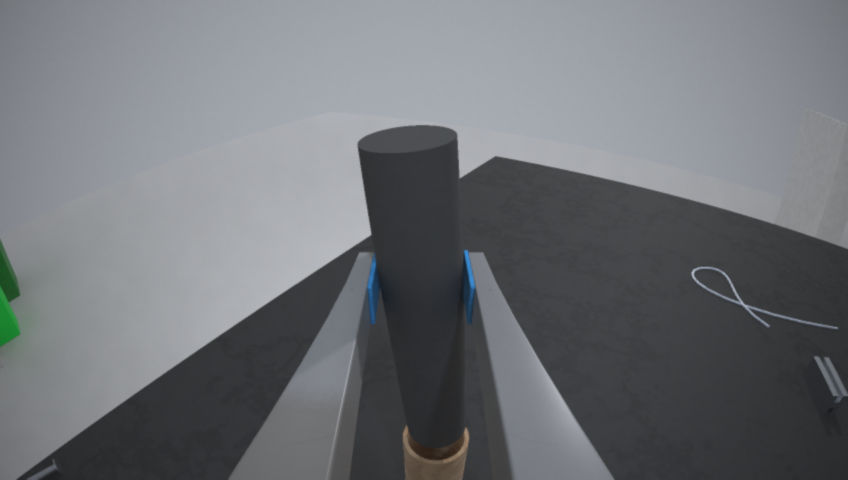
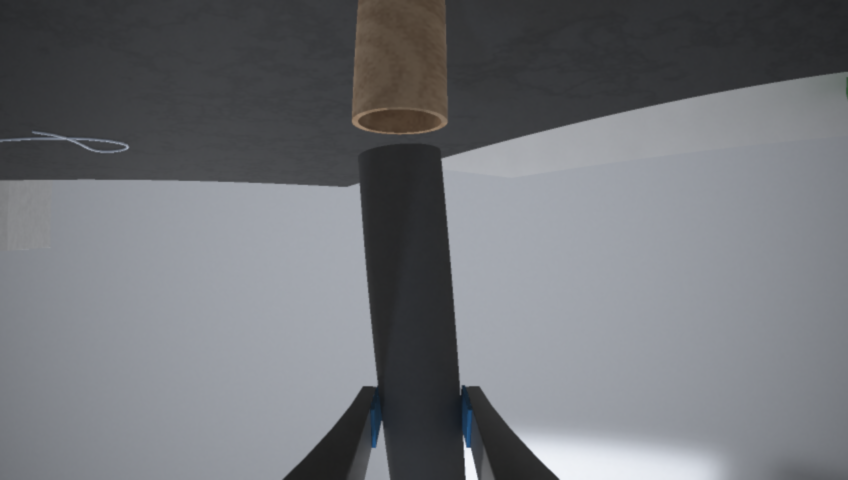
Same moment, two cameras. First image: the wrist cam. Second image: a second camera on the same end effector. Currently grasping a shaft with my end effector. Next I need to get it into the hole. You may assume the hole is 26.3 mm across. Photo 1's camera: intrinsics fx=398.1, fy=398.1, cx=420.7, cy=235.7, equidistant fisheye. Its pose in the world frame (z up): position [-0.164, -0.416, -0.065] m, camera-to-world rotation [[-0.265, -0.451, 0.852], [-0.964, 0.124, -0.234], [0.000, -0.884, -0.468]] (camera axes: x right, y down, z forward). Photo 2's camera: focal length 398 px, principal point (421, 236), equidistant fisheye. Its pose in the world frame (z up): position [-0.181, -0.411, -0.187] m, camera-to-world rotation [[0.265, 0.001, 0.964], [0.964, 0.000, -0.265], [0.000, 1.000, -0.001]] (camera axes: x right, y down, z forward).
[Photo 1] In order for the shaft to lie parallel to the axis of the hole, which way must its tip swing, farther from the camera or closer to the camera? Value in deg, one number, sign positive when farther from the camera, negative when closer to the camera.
-2.0
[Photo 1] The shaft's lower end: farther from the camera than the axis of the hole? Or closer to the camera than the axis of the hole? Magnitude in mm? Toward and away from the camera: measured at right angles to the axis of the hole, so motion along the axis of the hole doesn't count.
Farther, 0.1 mm
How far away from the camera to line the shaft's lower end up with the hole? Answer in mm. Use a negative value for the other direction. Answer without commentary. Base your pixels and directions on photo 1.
-0.1
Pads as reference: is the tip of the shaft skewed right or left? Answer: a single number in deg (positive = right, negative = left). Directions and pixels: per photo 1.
4.8
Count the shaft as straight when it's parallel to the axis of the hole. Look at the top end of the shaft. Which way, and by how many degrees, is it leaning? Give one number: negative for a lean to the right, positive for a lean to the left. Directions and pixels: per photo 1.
+4.7°
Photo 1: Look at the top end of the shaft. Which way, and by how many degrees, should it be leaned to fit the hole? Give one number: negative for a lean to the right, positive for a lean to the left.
-4.7°
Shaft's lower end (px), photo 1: (436, 423)
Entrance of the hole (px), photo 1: (436, 436)
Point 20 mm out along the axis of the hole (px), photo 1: (437, 411)
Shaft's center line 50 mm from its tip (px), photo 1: (428, 345)
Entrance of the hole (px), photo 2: (399, 122)
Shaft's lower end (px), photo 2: (399, 154)
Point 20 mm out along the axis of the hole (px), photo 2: (399, 184)
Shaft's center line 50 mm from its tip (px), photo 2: (412, 316)
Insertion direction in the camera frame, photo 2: [0.00, -1.00, 0.00]
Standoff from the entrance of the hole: 10.5 mm
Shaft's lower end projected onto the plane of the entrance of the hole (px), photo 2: (399, 122)
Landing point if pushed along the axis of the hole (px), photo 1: (436, 436)
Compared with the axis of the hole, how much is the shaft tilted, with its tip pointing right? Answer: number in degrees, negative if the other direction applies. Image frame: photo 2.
-4.7
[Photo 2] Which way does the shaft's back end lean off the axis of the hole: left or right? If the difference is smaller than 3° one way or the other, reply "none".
Right
